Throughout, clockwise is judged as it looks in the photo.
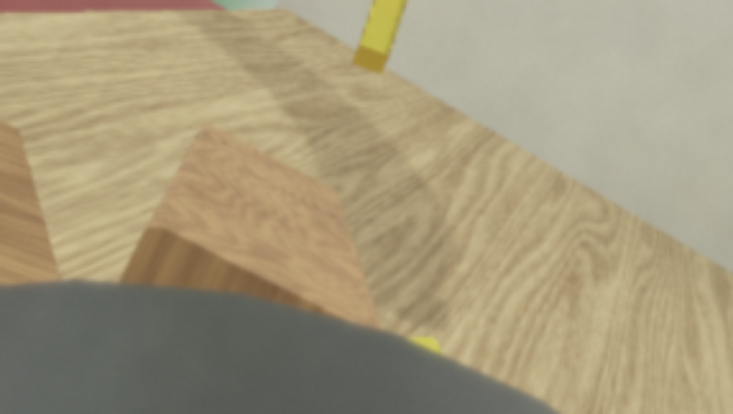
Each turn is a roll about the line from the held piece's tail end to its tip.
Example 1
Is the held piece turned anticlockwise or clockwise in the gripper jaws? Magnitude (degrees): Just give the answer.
clockwise, 27.4 deg
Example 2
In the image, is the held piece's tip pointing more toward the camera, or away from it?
away
